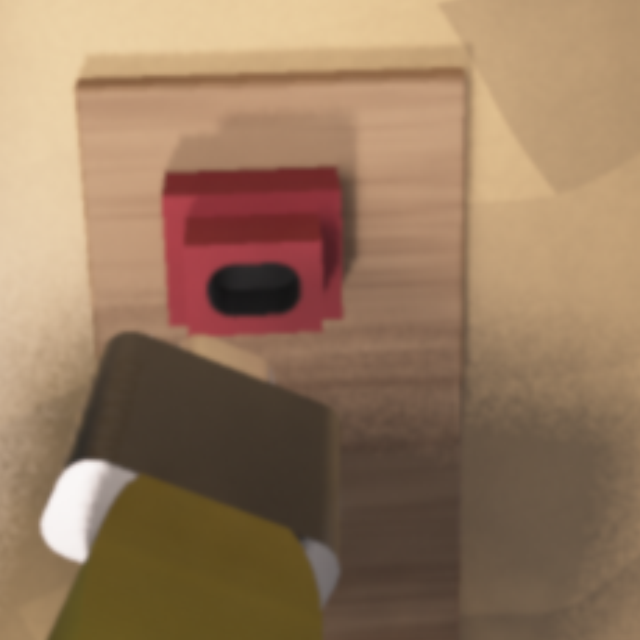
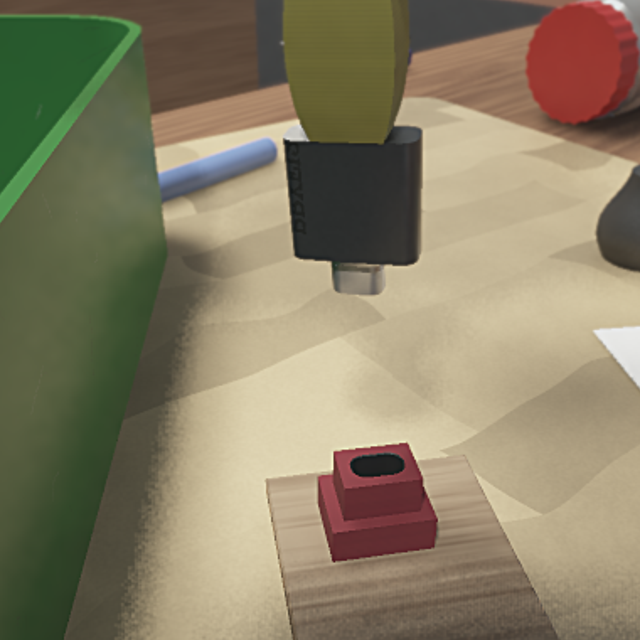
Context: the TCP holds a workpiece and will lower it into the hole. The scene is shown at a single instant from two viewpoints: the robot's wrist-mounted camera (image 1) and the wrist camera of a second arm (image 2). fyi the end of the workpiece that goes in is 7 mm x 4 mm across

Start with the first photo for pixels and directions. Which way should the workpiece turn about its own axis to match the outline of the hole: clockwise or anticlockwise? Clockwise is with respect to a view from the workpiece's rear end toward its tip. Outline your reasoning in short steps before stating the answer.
Across its tip, its midline runs from [173, 350] to [270, 388]
Matched to the hole, that would run from [169, 370] to [274, 368]
So it's rolled about 25° clockwise
=> anticlockwise
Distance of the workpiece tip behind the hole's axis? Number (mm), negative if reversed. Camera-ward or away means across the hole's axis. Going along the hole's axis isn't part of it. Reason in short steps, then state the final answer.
The first photo: tip at [222, 369], hole at [254, 290]
The second photo: tip at [358, 287], hole at [377, 464]
Let g be the gap along the axis, d the offset away from the first photo's camera, and s the offset to the right in the first photo
s ≈ -2.3 mm
In the first photo it looks 5.2 mm out along the axis: 0.43 g + 0.9 d + 0.02 s = 5.2
In the second photo it looks 23.1 mm out along the axis: 0.76 g - 0.63 d + 0.14 s = 23.1
Solving: g = 25.5 mm, d = -6.4 mm
=> -6.4
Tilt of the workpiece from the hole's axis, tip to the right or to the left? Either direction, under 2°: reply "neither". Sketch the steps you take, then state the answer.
Tip at [222, 369]
20 mm back along its center line: [193, 544]
If it were straight, that would be at [217, 542]
The difference has a component of 24.3 px to the left
At about 18.32 px/mm, that's 24.3 / 18.32 = 1.3 mm
Its rear end leans asin(1.3 / 20) = 4° that way, so its tip points to the right
=> right
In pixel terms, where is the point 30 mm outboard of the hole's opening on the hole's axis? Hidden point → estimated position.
[256, 486]
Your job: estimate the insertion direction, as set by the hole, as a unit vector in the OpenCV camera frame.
[-0.10, -0.35, 0.93]
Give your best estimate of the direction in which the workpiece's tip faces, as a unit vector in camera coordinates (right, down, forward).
[-0.04, -0.35, 0.93]
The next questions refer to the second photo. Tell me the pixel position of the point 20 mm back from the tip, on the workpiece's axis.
[352, 136]
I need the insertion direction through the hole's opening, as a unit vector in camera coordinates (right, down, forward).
[-0.01, 0.82, 0.57]
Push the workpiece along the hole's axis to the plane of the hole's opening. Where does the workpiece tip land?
[354, 439]
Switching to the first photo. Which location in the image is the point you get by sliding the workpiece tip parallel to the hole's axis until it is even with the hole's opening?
[226, 220]
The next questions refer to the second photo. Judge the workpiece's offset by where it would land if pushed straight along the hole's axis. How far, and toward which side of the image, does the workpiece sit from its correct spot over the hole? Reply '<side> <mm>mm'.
left 3.5mm
